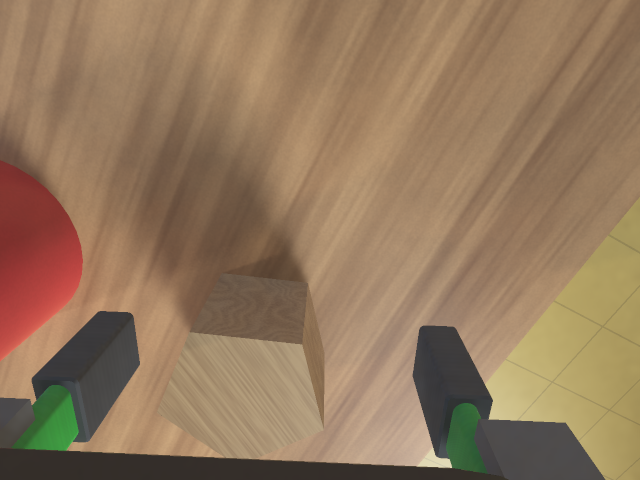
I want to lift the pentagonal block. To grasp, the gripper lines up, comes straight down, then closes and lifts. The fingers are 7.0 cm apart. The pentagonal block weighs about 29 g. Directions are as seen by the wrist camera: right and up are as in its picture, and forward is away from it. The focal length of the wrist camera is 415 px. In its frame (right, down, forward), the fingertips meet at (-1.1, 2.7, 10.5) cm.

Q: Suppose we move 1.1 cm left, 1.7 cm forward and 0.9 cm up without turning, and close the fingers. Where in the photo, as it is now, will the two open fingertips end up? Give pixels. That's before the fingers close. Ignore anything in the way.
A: (126, 293) and (364, 304)

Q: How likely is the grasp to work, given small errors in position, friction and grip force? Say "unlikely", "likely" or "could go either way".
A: likely
